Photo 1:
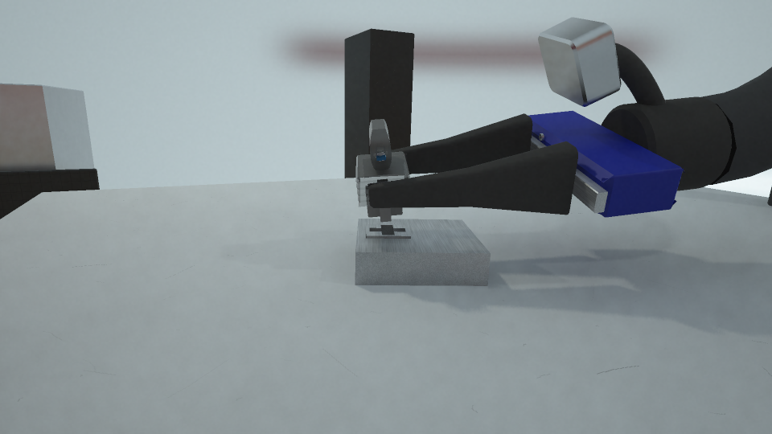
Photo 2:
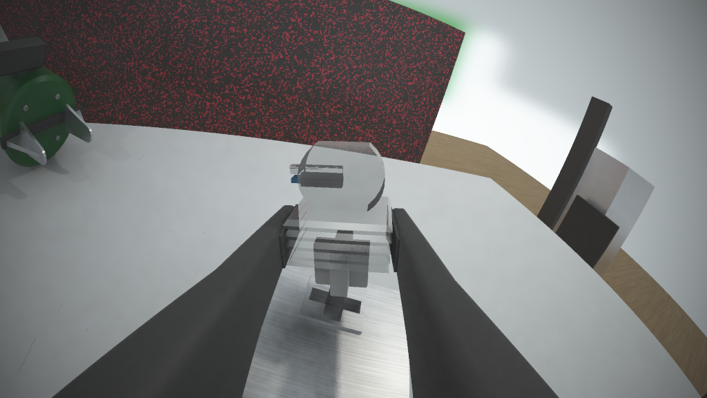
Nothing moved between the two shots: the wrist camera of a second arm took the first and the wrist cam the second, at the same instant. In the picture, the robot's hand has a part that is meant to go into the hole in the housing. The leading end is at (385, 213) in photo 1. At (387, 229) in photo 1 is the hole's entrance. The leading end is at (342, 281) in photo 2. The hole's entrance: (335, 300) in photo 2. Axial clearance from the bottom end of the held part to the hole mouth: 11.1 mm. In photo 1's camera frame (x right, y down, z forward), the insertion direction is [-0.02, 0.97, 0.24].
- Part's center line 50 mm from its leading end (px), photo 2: (342, 171)

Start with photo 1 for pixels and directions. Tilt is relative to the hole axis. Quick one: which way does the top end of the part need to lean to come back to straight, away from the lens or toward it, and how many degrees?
Away from the lens, 15°

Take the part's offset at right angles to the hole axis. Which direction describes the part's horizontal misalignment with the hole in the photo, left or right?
Left

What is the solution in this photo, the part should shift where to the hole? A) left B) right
B
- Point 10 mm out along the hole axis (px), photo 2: (340, 285)
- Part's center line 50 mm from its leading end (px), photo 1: (379, 141)
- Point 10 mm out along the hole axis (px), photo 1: (387, 215)

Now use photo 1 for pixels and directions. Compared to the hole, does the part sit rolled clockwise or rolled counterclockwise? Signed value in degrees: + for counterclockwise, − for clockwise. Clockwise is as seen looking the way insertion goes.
0
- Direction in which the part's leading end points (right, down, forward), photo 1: [0.07, 0.87, 0.49]

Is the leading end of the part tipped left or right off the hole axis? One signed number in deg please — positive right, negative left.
5
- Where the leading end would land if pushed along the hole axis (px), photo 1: (384, 229)

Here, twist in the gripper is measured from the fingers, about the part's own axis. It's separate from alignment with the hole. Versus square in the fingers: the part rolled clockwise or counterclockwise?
Clockwise

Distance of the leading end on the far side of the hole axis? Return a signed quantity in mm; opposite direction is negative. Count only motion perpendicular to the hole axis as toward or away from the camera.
0
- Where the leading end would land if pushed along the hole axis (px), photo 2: (336, 297)
